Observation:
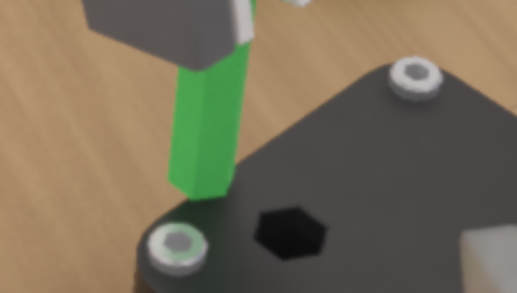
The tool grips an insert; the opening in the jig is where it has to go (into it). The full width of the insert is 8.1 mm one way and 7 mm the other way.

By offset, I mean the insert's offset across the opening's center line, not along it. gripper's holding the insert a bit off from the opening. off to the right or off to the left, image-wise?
to the left

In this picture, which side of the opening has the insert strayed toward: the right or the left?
It has strayed toward the left.

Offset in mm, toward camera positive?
-6.3 mm

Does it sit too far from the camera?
Yes.
